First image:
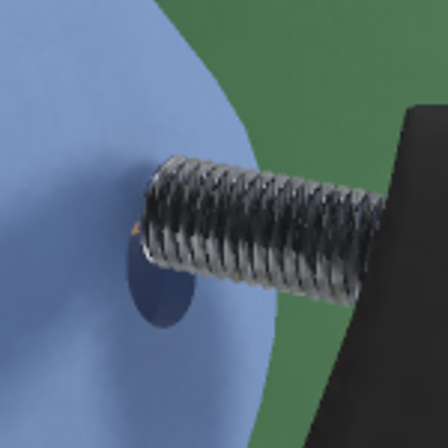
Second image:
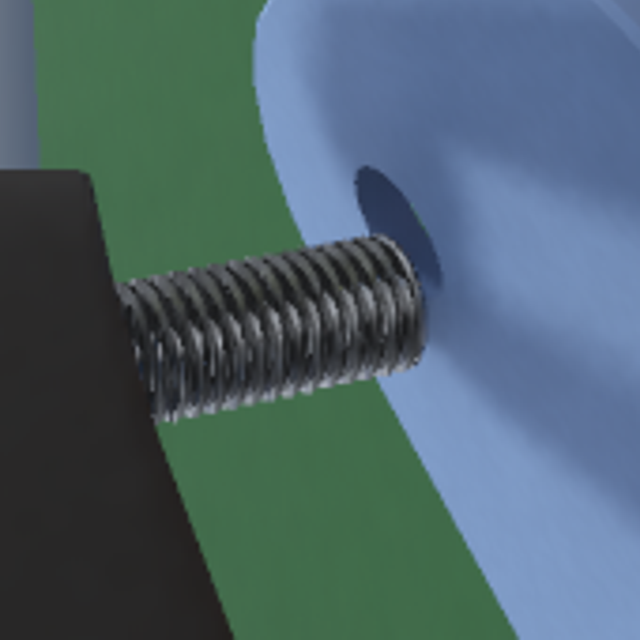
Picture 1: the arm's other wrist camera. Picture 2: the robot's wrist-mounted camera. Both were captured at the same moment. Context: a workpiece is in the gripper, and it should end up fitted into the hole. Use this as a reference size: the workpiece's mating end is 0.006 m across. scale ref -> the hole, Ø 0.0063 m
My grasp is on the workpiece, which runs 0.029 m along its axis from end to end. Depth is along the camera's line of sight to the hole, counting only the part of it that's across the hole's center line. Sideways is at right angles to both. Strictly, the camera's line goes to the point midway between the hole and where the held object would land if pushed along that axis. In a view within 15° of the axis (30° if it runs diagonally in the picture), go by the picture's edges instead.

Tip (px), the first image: (164, 208)
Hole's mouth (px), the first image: (162, 266)
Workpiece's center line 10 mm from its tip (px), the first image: (318, 239)
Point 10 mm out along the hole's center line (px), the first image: (305, 239)
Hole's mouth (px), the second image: (397, 232)
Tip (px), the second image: (394, 300)
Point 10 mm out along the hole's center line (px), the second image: (217, 345)
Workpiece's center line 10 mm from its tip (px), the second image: (200, 339)
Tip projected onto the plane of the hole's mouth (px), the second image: (413, 289)
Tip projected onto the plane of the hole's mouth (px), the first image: (150, 211)
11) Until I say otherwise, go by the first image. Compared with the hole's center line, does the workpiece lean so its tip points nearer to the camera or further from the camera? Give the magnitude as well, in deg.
Nearer, 7.0 deg
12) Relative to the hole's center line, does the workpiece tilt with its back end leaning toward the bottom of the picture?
Yes
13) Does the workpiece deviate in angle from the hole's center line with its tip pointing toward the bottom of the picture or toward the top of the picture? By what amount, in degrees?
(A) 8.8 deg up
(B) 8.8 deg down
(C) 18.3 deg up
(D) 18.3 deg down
C
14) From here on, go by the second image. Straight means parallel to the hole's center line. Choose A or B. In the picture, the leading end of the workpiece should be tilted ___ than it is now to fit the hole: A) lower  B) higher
B
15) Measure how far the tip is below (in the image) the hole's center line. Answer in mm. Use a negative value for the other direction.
2.3
